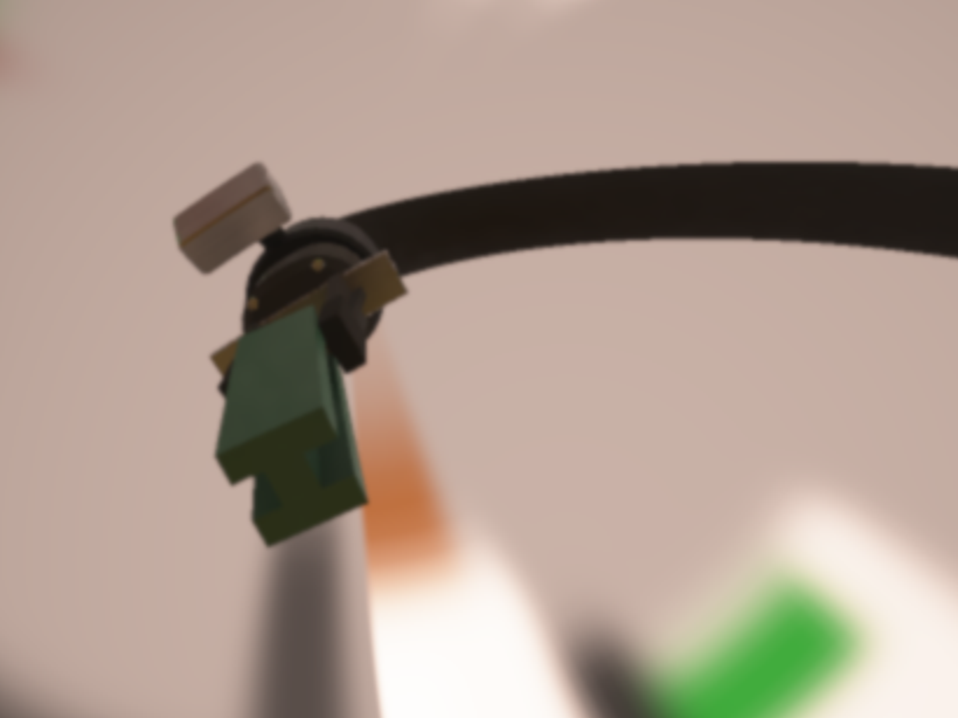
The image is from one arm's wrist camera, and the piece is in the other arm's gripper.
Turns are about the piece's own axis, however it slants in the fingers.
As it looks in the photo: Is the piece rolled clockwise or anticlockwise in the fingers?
Clockwise
